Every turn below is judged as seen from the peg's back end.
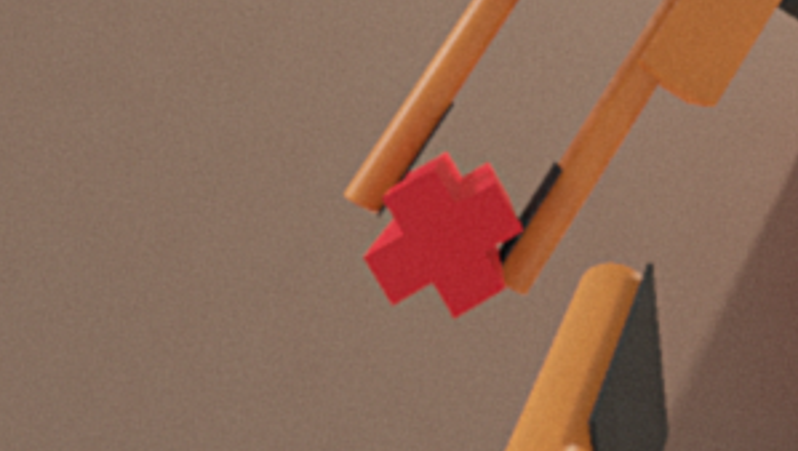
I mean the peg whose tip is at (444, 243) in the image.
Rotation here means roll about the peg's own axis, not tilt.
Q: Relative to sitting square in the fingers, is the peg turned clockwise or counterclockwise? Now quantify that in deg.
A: 29° counterclockwise
